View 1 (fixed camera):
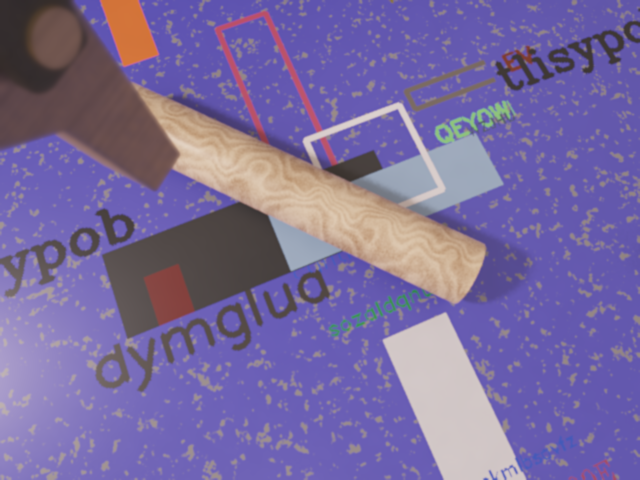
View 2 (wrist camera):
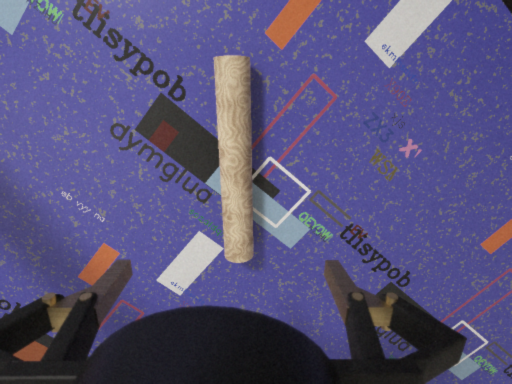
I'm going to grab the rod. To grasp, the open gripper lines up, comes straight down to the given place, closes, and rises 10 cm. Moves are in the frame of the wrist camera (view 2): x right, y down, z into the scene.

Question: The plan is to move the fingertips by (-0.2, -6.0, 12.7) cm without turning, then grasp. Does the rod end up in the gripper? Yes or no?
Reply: No

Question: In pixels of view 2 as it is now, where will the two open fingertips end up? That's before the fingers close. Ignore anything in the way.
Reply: (186, 172) and (291, 173)

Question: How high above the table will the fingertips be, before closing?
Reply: 3.1 cm
